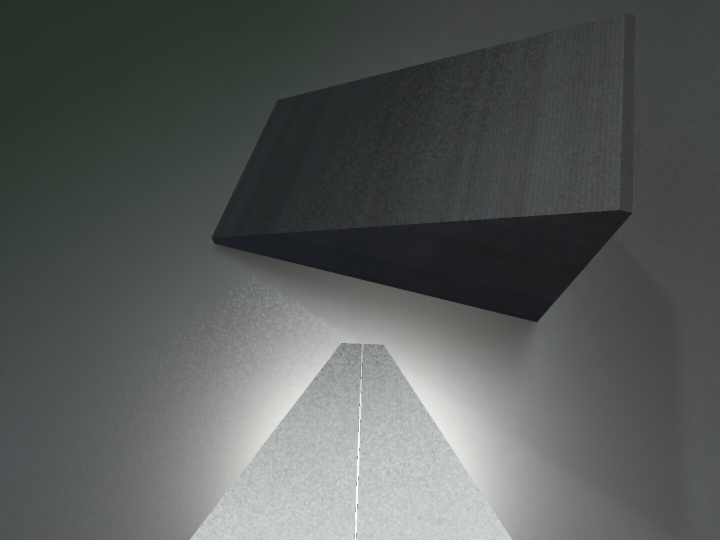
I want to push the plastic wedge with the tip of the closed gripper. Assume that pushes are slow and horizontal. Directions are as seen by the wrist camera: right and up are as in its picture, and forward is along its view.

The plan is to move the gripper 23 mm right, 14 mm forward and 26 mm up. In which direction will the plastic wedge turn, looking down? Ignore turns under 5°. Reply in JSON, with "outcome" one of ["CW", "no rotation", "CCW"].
{"outcome": "CCW"}
